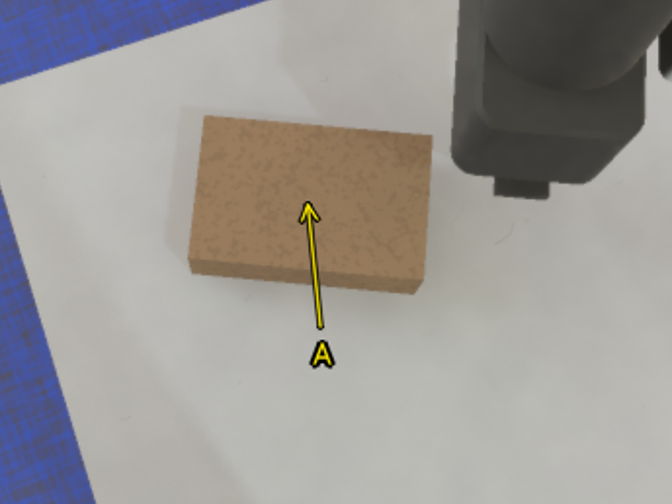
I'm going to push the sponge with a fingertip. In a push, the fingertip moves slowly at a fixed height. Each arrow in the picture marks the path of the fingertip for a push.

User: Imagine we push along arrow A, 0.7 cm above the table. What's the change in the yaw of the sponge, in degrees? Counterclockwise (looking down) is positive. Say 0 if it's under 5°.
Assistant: 0
